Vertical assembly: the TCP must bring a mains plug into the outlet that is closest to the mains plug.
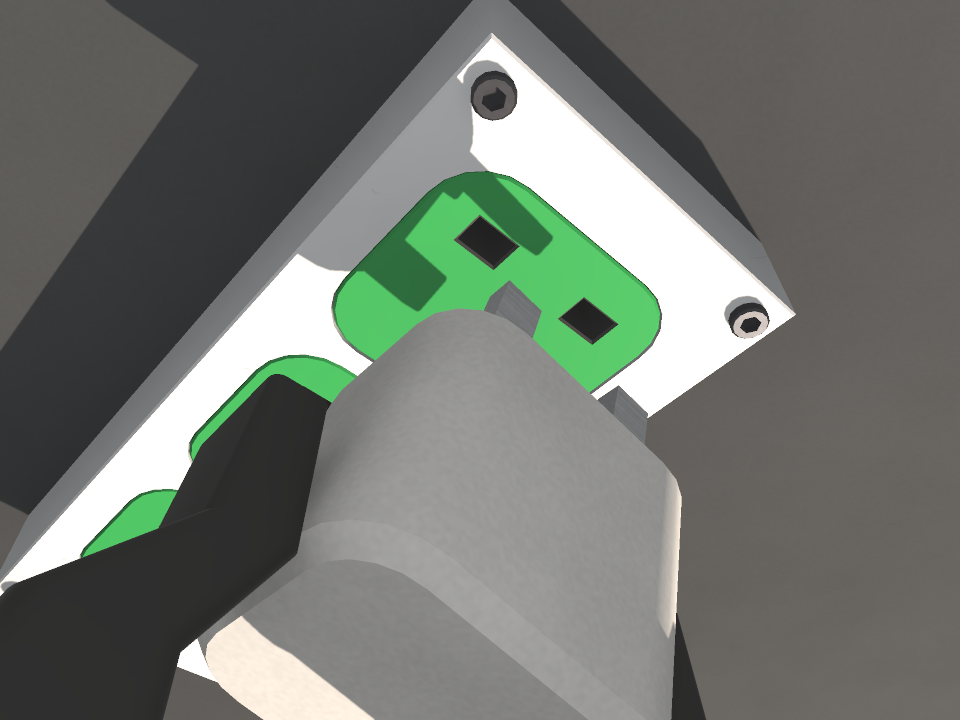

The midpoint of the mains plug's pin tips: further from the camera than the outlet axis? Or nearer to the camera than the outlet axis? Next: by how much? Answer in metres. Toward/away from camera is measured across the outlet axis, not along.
0.0020 m further
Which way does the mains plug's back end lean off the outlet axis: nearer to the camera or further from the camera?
Nearer
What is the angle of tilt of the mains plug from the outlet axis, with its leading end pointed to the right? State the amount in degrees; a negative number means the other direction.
13.0
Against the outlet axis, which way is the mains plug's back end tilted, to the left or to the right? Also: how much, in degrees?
13.0° left
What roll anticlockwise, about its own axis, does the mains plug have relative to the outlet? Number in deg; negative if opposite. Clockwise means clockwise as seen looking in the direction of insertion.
0.0
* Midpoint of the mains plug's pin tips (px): [524, 388]
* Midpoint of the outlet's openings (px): [497, 320]
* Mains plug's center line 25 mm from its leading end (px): [487, 503]
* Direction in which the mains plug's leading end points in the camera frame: [0.23, -0.54, 0.81]
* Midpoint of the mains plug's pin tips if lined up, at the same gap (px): [499, 379]
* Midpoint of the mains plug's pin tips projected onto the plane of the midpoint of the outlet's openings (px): [520, 328]
